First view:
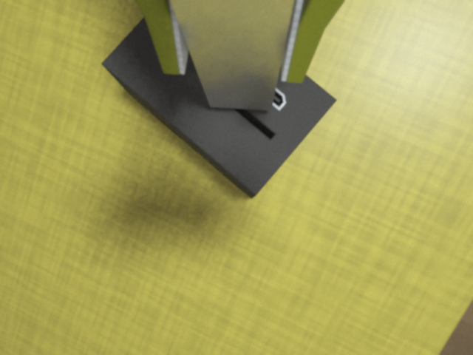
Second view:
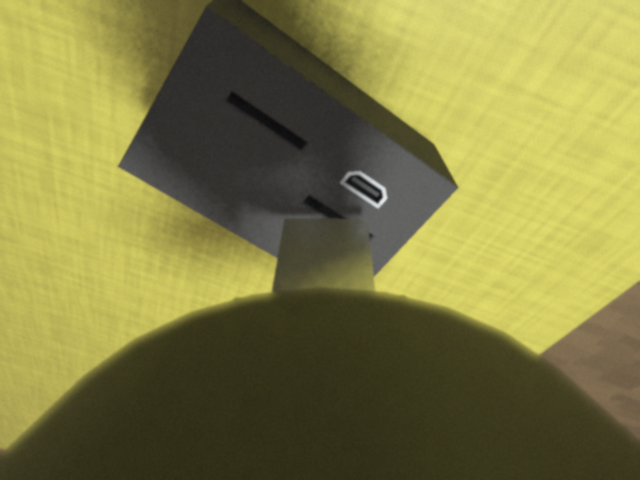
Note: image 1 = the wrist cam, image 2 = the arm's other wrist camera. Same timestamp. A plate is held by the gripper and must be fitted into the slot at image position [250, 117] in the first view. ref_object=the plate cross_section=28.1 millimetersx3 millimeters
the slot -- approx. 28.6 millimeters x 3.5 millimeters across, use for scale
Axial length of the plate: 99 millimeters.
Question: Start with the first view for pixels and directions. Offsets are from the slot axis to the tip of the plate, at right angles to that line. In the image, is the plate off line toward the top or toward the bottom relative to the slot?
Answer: Toward the top
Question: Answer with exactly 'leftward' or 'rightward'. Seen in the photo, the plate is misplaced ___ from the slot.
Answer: leftward
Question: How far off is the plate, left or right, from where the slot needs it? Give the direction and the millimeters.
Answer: 5 mm left
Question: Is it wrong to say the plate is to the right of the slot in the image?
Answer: Yes
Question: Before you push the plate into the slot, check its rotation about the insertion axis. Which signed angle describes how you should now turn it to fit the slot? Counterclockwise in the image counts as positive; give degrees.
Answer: -36°
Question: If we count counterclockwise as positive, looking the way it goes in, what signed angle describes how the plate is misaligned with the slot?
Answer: 36°
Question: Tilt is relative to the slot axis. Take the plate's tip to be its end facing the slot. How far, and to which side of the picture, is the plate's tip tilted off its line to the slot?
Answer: 2° to the right
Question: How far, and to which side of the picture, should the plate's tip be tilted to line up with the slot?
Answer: 2° to the left
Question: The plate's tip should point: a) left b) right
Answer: a
